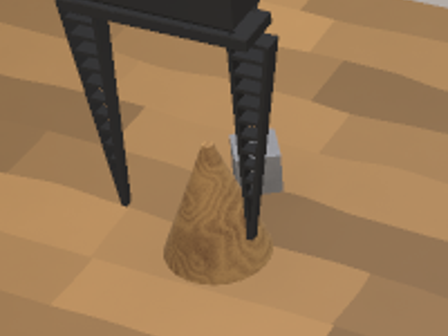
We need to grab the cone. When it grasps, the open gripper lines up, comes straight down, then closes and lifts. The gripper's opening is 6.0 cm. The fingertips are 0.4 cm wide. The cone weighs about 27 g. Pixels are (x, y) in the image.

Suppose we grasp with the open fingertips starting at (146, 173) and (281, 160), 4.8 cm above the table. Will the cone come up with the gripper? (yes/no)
yes
